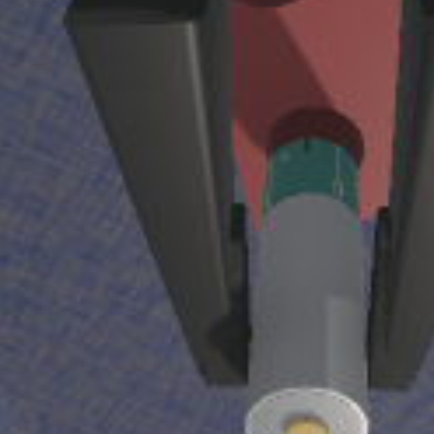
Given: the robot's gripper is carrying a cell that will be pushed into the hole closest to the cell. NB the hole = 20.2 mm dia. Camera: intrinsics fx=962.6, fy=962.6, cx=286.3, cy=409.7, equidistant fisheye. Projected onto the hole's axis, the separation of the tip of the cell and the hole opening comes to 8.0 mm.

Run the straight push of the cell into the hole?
No. Shift the cell 1 mm toward the viewer. Then push it straight in.

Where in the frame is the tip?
(311, 176)

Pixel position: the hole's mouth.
(314, 149)

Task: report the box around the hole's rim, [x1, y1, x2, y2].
[264, 106, 364, 190]

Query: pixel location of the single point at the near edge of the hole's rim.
(315, 106)

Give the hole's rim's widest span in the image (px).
100 px

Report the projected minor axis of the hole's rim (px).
83 px

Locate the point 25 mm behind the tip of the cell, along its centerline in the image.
(310, 256)

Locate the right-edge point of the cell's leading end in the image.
(358, 177)

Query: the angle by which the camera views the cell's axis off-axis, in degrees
34°

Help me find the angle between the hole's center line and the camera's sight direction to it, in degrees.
33°

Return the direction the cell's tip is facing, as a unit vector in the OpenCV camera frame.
[0.03, -0.75, 0.67]

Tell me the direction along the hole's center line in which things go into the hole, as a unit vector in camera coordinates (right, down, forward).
[0.03, -0.75, 0.67]

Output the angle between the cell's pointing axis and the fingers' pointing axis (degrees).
87°

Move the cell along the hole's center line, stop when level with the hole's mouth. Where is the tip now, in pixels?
(312, 154)

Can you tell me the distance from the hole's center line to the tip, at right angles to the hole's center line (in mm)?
1 mm
